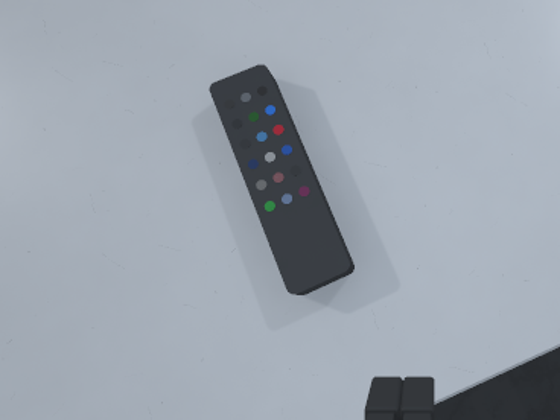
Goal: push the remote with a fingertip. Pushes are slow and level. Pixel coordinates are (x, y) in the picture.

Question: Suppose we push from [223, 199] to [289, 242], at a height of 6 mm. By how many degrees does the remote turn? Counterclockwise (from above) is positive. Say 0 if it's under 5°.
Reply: 13
